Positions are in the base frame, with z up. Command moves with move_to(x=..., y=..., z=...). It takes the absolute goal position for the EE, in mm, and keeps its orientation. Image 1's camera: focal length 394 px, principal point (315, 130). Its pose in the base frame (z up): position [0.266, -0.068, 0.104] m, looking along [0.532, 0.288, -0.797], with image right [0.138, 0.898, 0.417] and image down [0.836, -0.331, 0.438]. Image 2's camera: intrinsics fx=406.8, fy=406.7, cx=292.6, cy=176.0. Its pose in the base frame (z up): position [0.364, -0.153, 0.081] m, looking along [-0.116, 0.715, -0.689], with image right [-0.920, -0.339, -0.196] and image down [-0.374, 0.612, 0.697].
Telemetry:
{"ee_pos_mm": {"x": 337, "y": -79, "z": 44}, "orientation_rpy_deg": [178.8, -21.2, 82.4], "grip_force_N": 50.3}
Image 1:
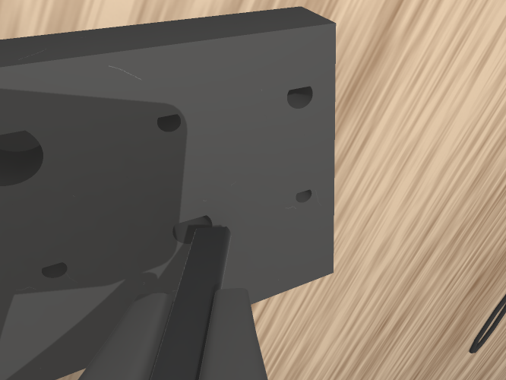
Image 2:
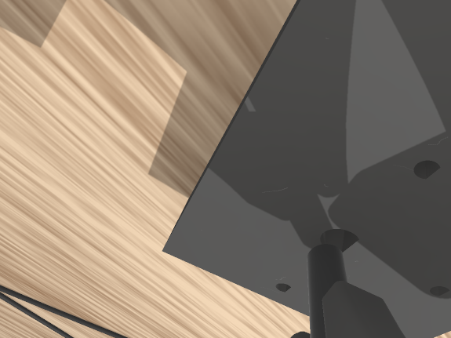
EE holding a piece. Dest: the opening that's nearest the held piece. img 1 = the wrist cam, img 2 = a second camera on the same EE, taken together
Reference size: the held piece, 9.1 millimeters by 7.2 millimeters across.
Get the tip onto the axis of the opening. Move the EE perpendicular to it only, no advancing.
move_to(x=335, y=-83, z=44)
